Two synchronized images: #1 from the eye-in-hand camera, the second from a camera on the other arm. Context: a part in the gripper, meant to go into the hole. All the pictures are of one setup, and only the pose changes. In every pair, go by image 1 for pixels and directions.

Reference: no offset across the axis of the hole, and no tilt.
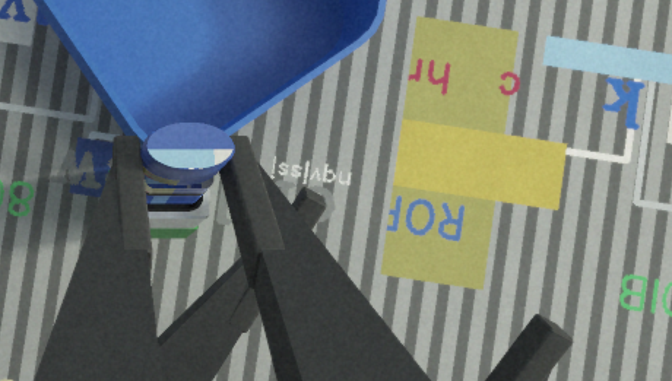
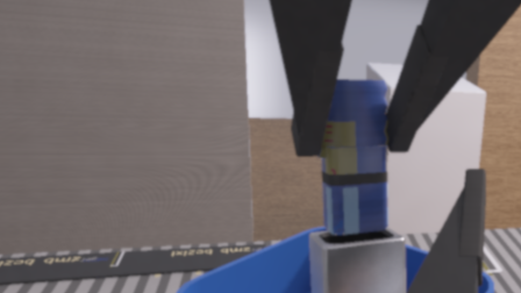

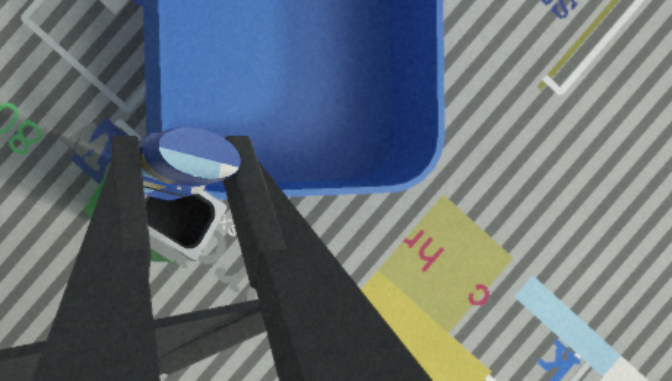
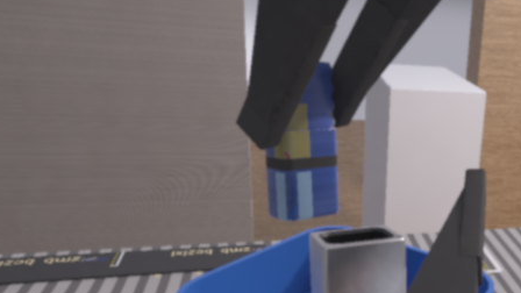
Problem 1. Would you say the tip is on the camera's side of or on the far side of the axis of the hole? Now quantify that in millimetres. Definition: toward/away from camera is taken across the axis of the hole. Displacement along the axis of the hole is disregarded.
Camera's side, 6.5 mm

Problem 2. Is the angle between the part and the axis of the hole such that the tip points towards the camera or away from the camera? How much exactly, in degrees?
0 deg

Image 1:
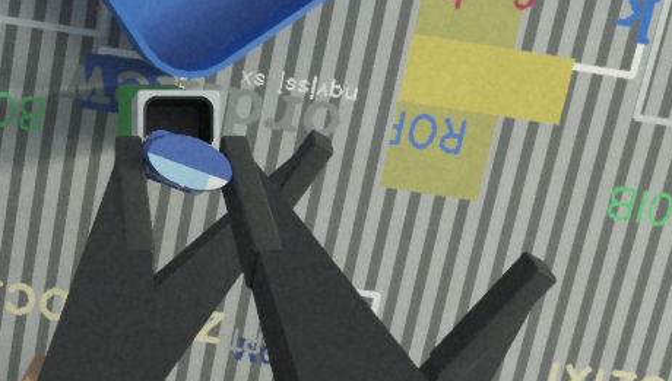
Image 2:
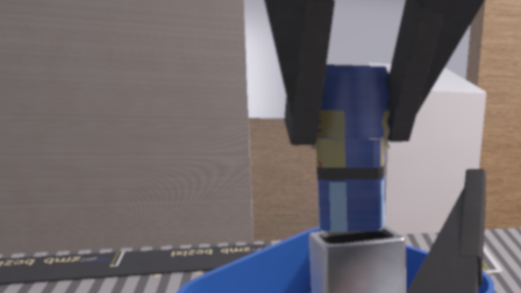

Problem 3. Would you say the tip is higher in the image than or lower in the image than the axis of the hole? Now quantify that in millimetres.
Lower, 11.2 mm

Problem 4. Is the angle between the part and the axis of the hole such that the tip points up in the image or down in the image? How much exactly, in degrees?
Up, 2 deg

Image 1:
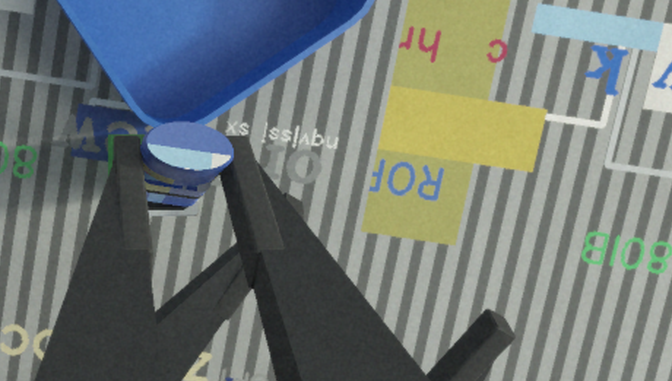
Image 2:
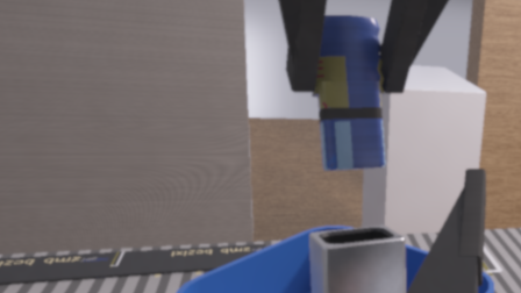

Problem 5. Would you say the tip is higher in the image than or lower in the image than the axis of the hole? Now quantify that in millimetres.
Higher, 0.1 mm

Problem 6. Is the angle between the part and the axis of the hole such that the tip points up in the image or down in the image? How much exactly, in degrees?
Down, 9 deg

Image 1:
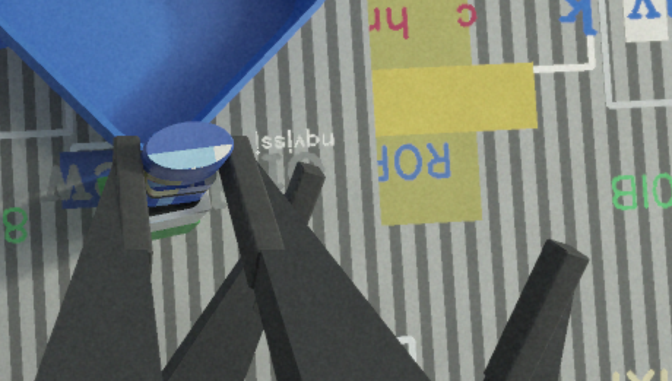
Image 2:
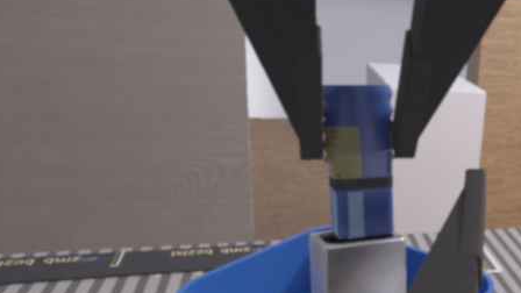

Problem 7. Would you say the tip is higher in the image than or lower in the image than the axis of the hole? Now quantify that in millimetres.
Higher, 0.6 mm

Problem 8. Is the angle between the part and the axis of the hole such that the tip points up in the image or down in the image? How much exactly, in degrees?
0 deg
